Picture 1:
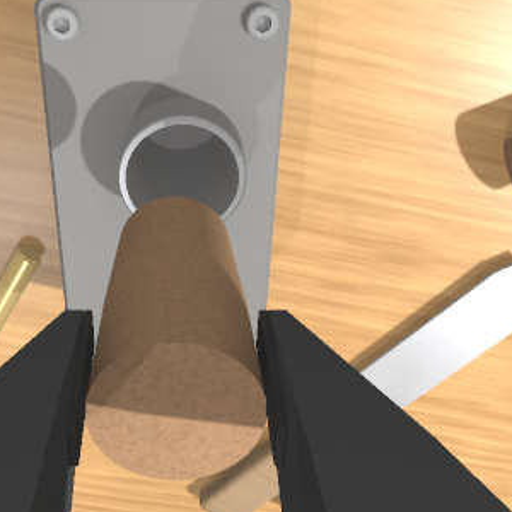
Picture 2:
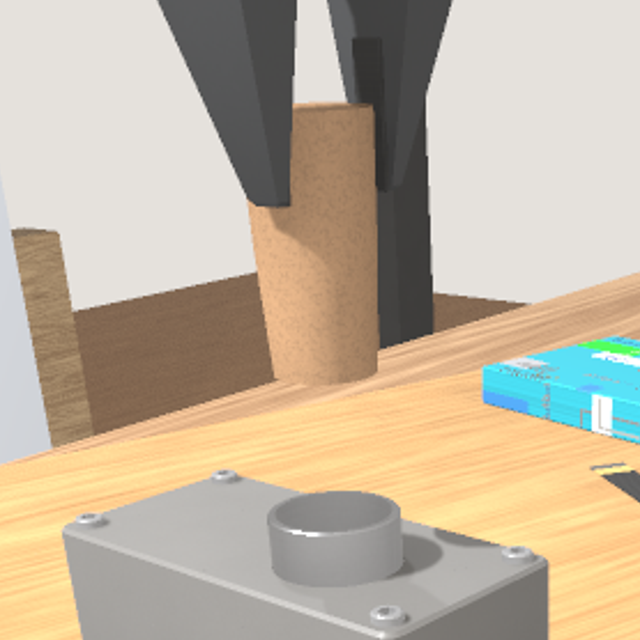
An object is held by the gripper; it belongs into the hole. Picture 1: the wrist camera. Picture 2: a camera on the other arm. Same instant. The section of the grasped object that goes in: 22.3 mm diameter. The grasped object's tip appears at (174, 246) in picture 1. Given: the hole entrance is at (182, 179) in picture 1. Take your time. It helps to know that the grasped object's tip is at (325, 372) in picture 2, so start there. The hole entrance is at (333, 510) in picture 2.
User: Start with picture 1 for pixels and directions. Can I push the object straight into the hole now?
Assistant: No. Shift the object 2 mm right and 1 mm closer to the camera. Then slide it straight in.
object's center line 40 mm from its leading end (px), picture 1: (175, 391)
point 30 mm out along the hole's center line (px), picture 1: (184, 252)
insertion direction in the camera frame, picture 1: [0.00, -0.59, 0.81]
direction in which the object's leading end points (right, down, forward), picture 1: [0.00, -0.59, 0.81]
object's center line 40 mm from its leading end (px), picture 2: (307, 139)
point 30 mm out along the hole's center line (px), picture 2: (321, 356)
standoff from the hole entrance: 27 mm
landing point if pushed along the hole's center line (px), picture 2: (336, 507)
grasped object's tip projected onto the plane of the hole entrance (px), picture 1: (173, 183)
